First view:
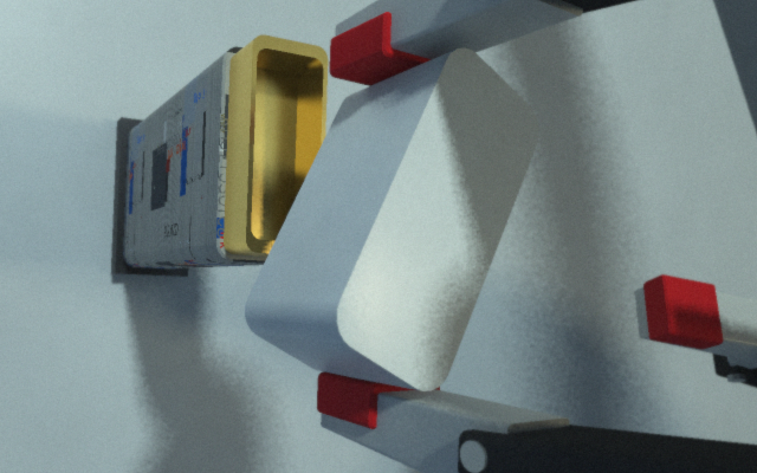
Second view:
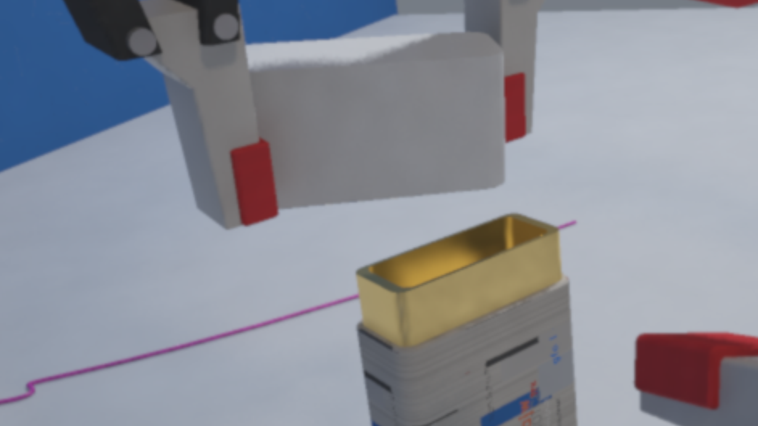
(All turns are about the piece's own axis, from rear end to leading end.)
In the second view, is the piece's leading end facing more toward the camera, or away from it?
Away

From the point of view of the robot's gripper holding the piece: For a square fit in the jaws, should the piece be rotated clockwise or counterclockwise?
Counterclockwise

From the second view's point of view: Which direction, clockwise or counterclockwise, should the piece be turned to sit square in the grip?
Counterclockwise

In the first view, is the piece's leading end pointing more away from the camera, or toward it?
Away
